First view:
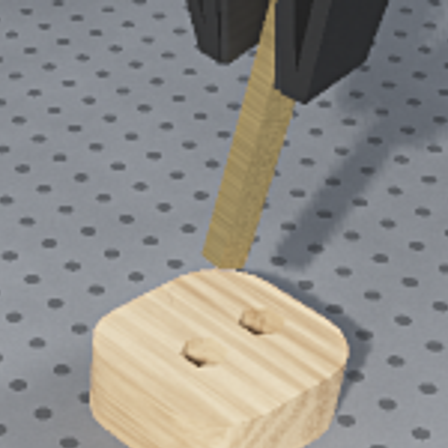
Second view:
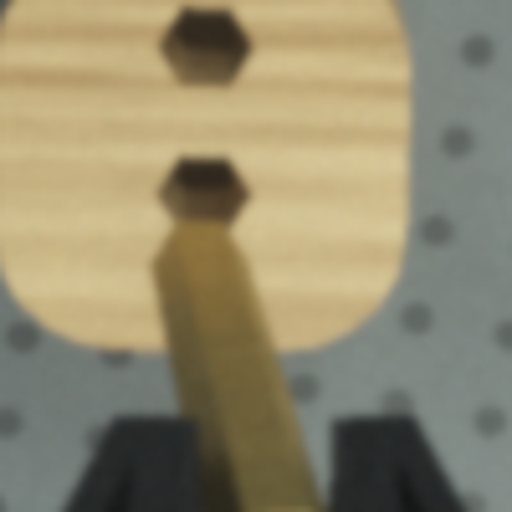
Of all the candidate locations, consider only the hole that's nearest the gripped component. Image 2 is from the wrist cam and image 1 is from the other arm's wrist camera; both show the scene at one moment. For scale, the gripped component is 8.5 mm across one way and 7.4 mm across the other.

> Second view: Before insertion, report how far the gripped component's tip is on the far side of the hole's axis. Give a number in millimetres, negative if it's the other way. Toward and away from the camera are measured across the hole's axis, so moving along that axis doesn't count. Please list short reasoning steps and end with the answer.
The second view: tip at (198, 261), hole at (203, 194)
The first view: tip at (224, 256), hole at (204, 352)
Let g be the gap along the axis, d the offset away from the second view's camera, and s the offset to the right in the second view
s ≈ -0.1 mm
In the second view it looks 5.5 mm out along the axis: 0.4 g + 0.92 d = 5.5
In the first view it looks 15.7 mm out along the axis: 0.81 g - 0.43 d - 0.41 s = 15.7
Solving: g = 18.3 mm, d = -2.0 mm
Answer: -2.0

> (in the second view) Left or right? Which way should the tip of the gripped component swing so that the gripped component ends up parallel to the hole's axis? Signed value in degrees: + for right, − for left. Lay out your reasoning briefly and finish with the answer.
Tip at (198, 261)
30 mm back along its center line: (241, 424)
If it were straight, that would be at (188, 441)
The difference has a component of 52.0 px right
At about 13.7 px/mm, that's 52.0 / 13.7 = 3.8 mm
Its rear end leans asin(3.8 / 30) = 7° that way, so its tip points left
Answer: 7

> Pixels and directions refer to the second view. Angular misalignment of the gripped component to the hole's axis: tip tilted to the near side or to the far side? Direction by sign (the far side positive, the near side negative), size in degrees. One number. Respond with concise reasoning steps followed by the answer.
Tip at (198, 261)
30 mm back along its center line: (241, 424)
If it were straight, that would be at (188, 441)
The difference has a component of 17.2 px to the near side
At about 12.57 px/mm, that's 17.2 / 12.57 = 1.4 mm
Its rear end leans asin(1.4 / 30) = 3° that way, so its tip points to the far side
Answer: 3

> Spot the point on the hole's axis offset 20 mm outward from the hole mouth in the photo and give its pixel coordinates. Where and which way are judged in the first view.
(217, 252)

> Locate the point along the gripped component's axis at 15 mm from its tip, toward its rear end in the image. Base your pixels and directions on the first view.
(247, 178)

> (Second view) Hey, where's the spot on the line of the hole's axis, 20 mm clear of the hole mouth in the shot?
(198, 291)

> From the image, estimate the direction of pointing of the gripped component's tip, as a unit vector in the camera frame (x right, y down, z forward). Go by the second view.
[-0.13, -0.16, 0.98]

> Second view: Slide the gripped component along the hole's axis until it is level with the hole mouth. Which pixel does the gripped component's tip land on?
(203, 174)

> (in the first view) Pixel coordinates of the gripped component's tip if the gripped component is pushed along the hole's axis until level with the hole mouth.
(212, 347)

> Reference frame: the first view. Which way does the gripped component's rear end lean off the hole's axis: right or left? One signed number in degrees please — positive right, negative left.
7
